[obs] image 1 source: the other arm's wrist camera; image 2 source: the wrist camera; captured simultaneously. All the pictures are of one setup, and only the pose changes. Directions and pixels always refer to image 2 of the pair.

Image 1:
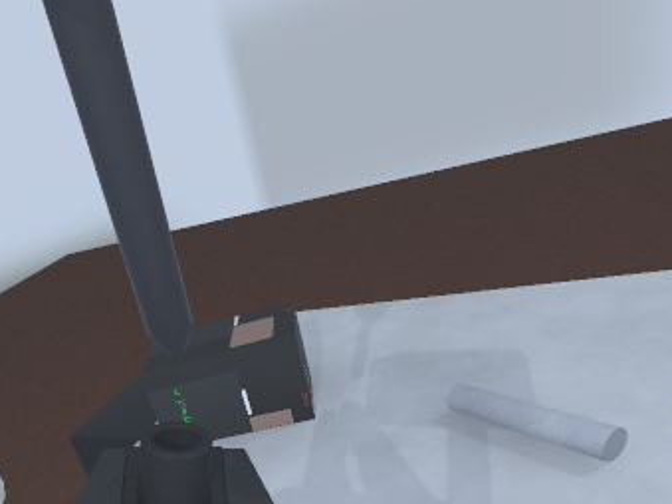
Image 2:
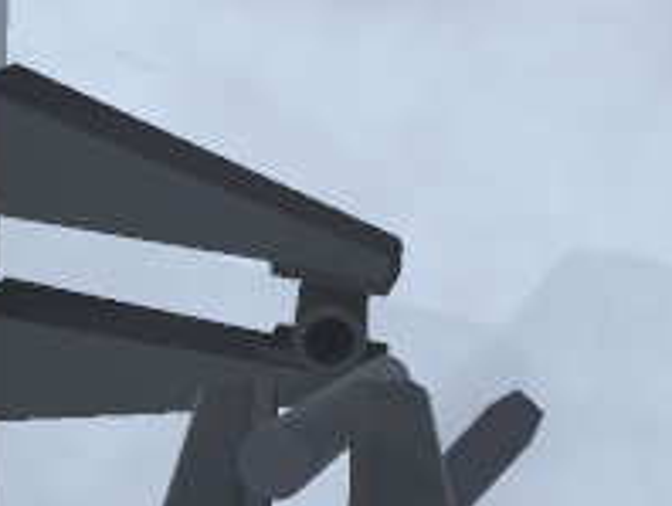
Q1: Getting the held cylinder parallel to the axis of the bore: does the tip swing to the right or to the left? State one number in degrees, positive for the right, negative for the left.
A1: -10
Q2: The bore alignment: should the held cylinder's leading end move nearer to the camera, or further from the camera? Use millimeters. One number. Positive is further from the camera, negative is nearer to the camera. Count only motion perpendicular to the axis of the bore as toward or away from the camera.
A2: -0.5
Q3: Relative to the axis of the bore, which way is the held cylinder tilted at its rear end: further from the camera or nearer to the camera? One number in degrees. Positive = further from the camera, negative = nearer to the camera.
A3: -16
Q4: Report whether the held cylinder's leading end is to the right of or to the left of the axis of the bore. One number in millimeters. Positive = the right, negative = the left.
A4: 8.5

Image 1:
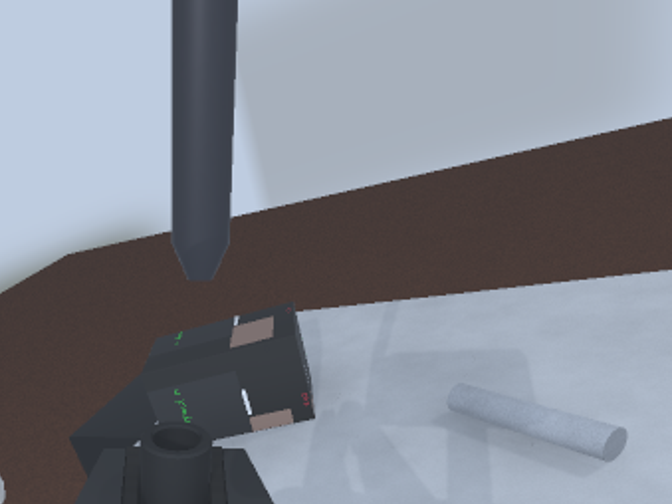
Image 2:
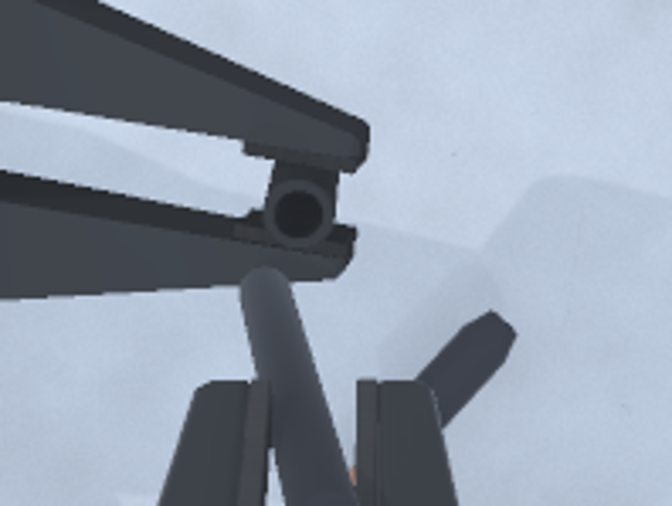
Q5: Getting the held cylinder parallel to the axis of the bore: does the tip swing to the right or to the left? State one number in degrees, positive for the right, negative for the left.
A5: 9
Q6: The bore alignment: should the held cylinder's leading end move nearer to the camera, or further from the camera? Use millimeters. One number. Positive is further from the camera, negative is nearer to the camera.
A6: -2.4
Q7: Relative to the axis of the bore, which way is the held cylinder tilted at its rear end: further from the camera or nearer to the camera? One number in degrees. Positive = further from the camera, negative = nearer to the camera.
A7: -2
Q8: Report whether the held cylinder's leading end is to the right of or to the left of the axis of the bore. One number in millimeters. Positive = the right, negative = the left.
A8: -3.3
